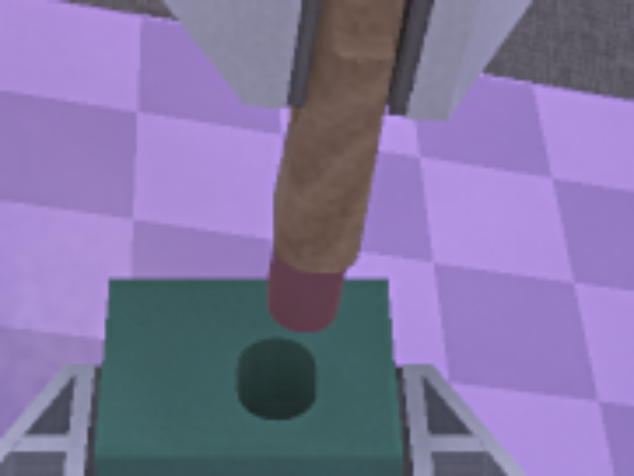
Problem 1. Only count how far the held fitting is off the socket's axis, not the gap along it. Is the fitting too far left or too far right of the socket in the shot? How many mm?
Right, 2.1 mm
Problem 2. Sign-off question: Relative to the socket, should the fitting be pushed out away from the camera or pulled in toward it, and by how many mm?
In toward the camera, 3.0 mm
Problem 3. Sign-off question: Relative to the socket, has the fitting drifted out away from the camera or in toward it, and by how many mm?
Out away from the camera, 3.0 mm
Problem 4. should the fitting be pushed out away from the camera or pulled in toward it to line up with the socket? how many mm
pulled in toward the camera, 3.0 mm
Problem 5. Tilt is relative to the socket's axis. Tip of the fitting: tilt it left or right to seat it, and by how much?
Right by 6°
